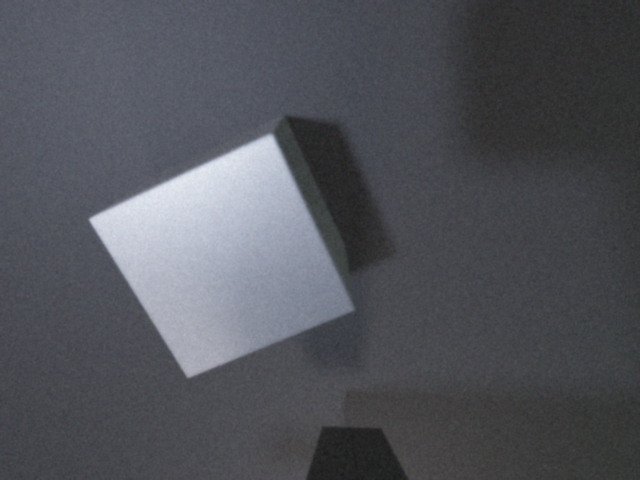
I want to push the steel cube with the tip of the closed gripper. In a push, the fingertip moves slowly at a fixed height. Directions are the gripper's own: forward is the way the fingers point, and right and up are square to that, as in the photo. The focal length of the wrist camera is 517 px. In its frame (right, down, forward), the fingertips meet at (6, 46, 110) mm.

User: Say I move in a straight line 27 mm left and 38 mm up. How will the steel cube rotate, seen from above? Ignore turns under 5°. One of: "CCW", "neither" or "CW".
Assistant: CW
